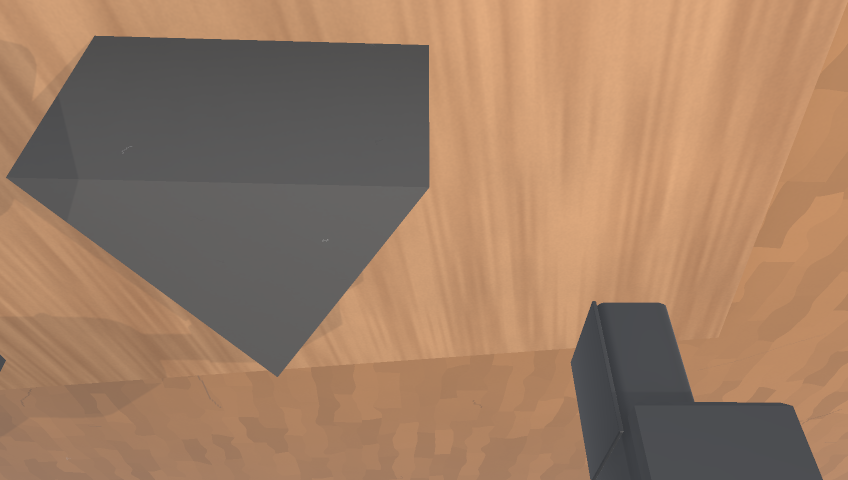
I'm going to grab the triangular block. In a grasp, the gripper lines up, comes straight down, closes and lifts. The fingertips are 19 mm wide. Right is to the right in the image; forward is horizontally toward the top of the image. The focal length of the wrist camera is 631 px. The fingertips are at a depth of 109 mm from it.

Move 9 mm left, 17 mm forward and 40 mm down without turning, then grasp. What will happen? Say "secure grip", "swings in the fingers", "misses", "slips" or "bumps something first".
secure grip
